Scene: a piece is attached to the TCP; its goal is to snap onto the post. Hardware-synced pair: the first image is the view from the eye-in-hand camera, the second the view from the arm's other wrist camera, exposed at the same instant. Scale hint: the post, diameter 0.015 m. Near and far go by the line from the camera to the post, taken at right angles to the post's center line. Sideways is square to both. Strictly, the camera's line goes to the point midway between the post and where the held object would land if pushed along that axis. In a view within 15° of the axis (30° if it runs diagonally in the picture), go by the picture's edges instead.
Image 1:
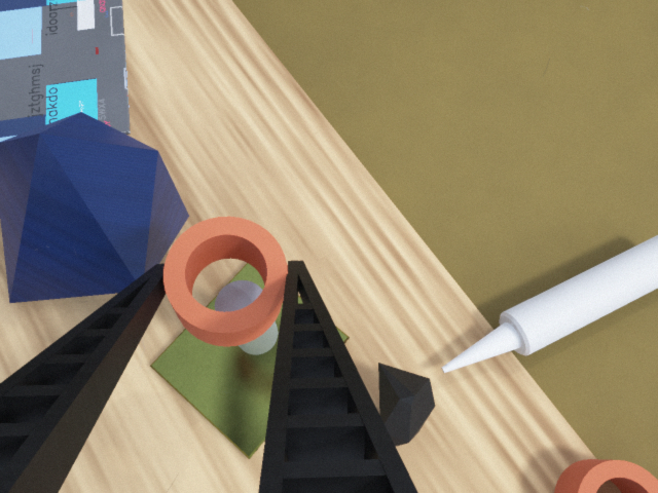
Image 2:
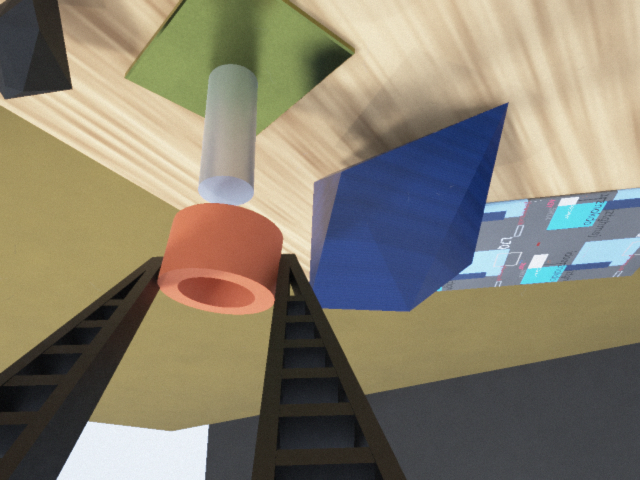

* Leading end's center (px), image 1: (229, 292)
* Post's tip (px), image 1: (240, 305)
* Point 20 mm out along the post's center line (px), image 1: (229, 285)
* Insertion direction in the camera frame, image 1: [-0.01, 0.36, 0.93]
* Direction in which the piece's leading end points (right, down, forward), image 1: [-0.14, 0.36, 0.92]
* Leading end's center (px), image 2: (229, 231)
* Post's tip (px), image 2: (226, 191)
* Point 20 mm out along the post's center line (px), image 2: (221, 257)
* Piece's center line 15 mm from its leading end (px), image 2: (218, 284)
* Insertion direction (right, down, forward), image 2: [-0.03, -0.88, 0.48]
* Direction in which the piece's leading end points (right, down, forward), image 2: [0.10, -0.87, 0.48]
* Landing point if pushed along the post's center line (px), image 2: (231, 192)
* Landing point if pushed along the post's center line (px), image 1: (236, 304)
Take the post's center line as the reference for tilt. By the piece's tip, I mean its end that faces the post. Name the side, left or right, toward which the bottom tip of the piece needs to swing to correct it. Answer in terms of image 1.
right
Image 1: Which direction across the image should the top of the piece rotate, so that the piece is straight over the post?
Left
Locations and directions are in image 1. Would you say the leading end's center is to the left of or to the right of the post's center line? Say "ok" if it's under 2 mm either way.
ok
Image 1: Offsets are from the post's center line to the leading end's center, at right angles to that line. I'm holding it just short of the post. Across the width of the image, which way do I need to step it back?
To the right.
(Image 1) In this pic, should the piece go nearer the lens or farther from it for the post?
Nearer
